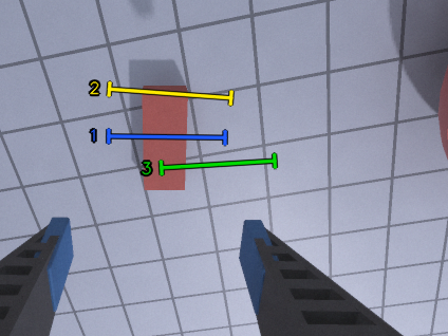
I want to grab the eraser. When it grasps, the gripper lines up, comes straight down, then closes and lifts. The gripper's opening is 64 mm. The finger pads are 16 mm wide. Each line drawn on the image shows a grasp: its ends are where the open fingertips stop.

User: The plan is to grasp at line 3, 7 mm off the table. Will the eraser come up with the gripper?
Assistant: No.
